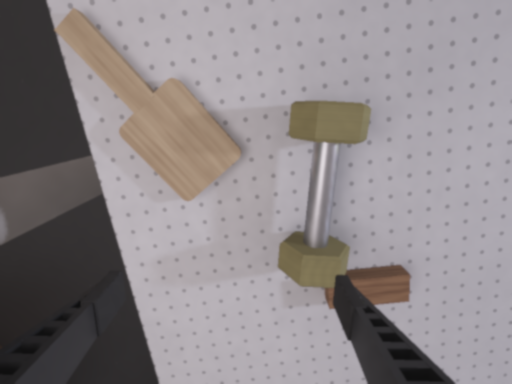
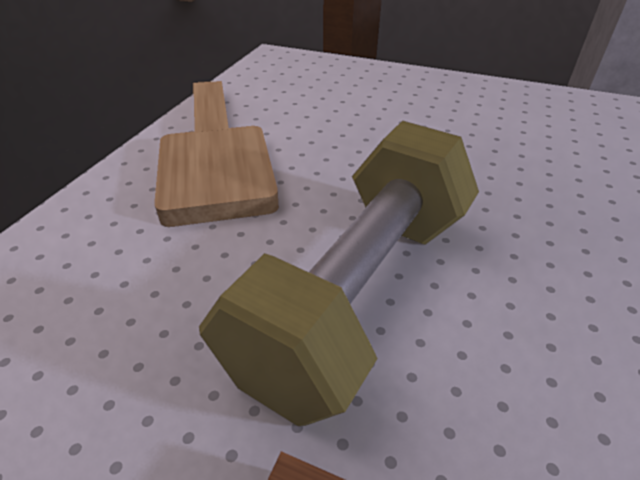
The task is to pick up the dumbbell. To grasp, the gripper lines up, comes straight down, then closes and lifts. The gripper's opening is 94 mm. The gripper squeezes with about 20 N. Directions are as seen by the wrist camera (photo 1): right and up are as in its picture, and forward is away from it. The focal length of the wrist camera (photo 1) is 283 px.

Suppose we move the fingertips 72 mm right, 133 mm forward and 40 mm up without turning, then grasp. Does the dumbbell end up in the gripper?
No

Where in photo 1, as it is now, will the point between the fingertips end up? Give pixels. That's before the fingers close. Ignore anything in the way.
[321, 194]

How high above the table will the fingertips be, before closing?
37 mm

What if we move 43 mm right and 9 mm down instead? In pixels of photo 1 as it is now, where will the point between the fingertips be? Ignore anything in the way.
[324, 307]

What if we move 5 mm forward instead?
[229, 283]

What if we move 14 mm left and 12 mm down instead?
[199, 314]

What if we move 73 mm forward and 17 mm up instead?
[239, 228]

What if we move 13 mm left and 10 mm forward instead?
[204, 280]

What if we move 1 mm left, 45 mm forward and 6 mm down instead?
[234, 272]

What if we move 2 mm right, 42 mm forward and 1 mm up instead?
[239, 262]

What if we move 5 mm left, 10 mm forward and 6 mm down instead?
[220, 293]
